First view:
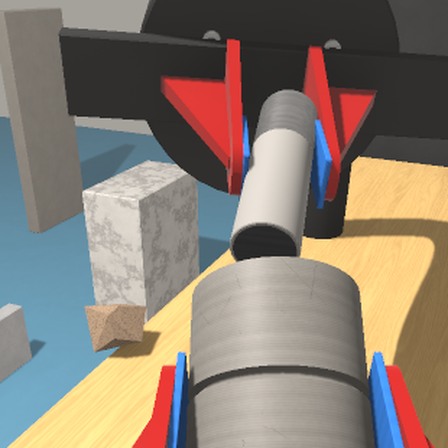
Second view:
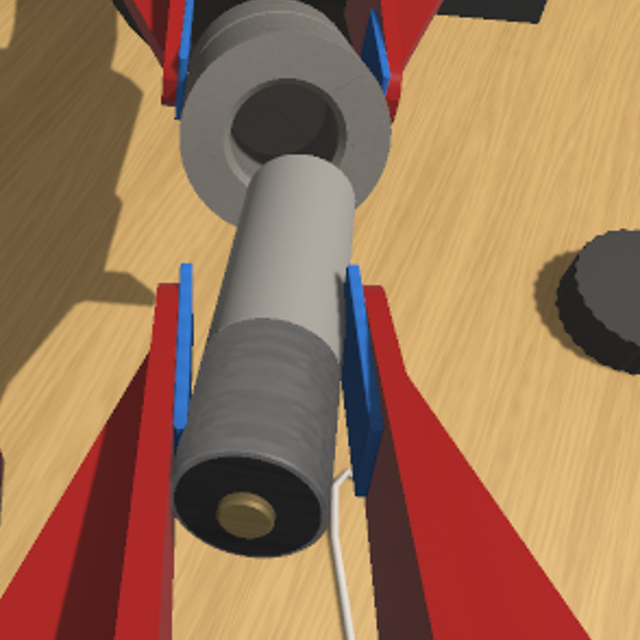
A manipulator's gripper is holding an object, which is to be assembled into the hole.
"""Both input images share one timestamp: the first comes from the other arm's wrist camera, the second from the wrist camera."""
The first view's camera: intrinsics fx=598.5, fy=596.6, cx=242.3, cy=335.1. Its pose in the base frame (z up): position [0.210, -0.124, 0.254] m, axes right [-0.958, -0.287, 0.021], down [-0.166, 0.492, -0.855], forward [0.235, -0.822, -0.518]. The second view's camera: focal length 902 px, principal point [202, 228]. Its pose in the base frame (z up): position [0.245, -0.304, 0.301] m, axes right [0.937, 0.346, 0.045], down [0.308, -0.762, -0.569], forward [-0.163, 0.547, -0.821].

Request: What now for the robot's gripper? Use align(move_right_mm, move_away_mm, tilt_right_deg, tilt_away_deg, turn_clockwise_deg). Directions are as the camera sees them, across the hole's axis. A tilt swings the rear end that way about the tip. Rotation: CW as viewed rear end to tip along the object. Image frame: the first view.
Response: align(1.8, -4.1, -8, -14, 0)
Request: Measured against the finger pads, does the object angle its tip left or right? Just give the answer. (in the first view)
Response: Left
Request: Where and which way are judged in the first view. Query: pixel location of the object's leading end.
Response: [264, 251]
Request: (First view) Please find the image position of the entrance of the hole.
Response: [275, 301]
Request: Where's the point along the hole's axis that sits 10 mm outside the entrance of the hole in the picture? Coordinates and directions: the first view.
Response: [274, 255]
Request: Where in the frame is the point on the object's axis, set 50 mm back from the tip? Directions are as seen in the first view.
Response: [289, 116]
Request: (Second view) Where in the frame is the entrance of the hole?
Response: [284, 139]
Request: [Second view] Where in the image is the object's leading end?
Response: [300, 200]
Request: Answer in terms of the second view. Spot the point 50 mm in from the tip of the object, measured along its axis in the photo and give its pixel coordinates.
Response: [246, 509]
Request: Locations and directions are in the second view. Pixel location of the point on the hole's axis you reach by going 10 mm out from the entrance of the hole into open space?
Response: [290, 160]
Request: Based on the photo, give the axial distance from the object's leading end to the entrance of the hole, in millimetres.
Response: 13.8 mm
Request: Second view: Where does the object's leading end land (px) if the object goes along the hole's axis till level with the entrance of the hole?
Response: [292, 167]
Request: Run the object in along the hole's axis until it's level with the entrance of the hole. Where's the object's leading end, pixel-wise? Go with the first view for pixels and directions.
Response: [265, 312]
